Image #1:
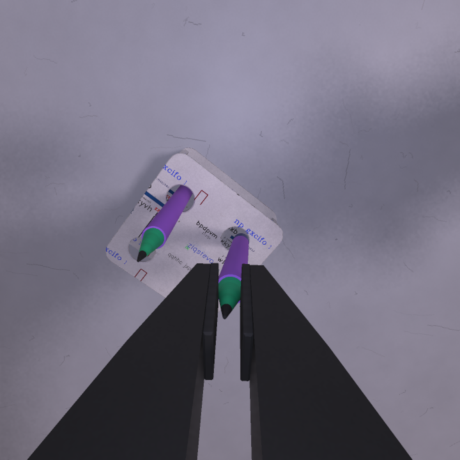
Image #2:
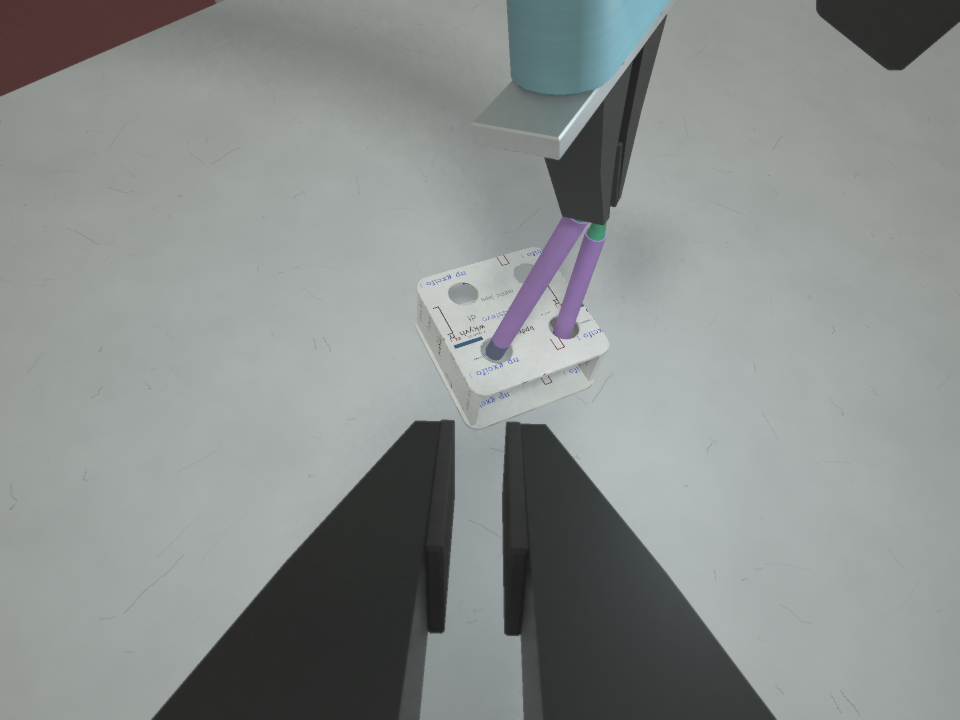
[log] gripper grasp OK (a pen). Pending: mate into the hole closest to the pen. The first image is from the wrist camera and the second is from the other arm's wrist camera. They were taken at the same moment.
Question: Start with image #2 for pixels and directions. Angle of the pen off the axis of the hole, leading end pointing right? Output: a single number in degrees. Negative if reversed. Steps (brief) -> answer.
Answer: Leading end at (493, 353)
50 mm back along its center line: (528, 295)
If it were straight, that would be at (506, 288)
The difference has a component of 23.1 px right
At about 2.23 px/mm, that's 23.1 / 2.23 = 10.4 mm
Its back end leans asin(10.4 / 50) = 12° that way, so its leading end points left
Answer: -12

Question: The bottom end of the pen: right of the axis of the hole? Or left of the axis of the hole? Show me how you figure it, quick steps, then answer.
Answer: Leading end at (493, 353), hole at (496, 349)
Gap along the axis ≈ 1.0 mm
Pushed straight in, it lands at (493, 354)
Its miss has a component of 2.1 px left
Scale that way ≈ 1.93 px/mm
Offset = 2.1 / 1.93 = 1.1 mm
Answer: Left

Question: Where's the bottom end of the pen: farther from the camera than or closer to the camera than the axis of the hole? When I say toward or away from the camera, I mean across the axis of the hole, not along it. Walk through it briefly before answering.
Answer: Image #2: leading end at (493, 353), hole at (496, 349)
Image #1: leading end at (241, 240), hole at (235, 240)
Let g be the gap along the axis, d the offset away from image #2's camera, and s the offset to the right in image #2
s ≈ -1.1 mm
In image #2 it looks -2.2 mm out along the axis: 0.6 g + 0.8 d = -2.2
In image #1 it looks 3.7 mm across the axis (right is positive): -0.96 d - 0.27 s = 3.7
Solving: g = 1.1 mm, d = -3.5 mm
Answer: Closer
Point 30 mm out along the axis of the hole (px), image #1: (235, 259)
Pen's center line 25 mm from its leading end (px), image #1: (239, 247)
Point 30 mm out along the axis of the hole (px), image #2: (504, 312)
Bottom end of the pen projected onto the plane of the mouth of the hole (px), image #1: (241, 240)

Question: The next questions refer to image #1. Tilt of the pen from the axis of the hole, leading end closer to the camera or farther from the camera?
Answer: Farther

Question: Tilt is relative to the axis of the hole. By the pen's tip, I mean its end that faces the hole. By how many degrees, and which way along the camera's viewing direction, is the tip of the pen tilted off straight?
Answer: 12° away from the camera
